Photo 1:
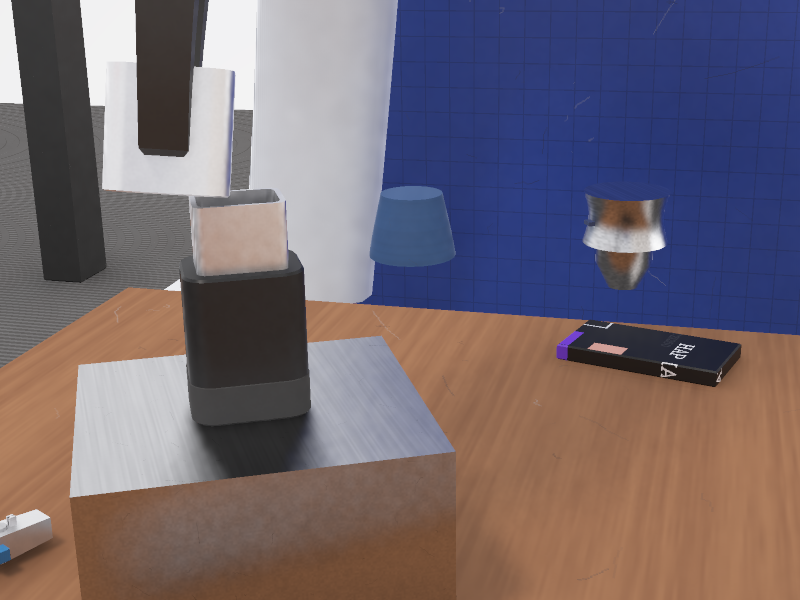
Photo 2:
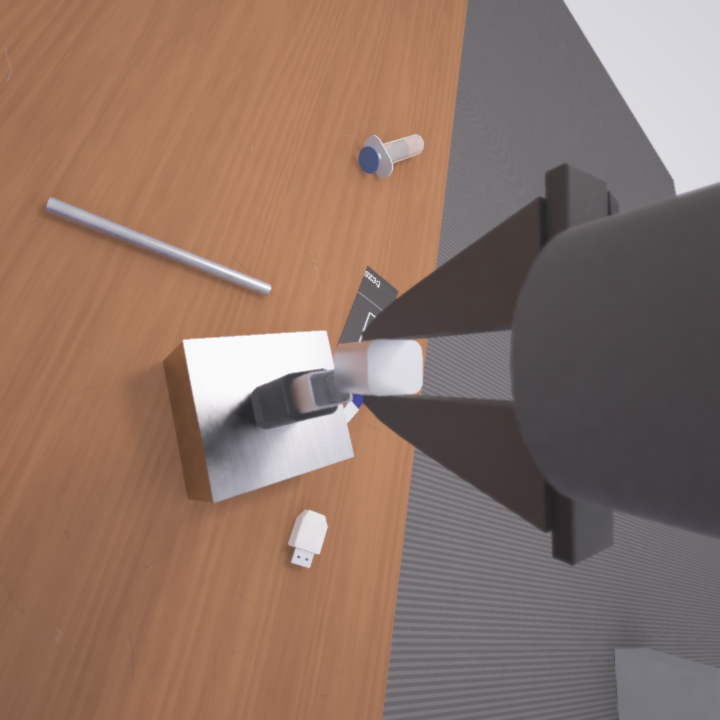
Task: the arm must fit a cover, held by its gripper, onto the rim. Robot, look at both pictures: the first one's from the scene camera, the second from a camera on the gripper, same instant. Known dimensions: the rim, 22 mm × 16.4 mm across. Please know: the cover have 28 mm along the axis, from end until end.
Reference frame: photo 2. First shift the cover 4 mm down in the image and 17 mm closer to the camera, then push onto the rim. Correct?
No. Tilt the cover's back end 9.9° up in the image and 8.7° farther from the camera, pivoting on its leading end. Roll it 6.5° counterclockwise, as seen from its back end. Then make that move, and push it straight on.
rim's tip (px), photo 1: (236, 197)
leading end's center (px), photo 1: (167, 193)
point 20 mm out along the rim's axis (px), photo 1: (231, 114)
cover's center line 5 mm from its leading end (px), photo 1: (168, 171)
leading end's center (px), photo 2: (359, 367)
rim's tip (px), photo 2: (330, 387)
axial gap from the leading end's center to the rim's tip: 4 mm
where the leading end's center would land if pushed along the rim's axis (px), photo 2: (355, 369)
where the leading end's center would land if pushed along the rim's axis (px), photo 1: (169, 208)
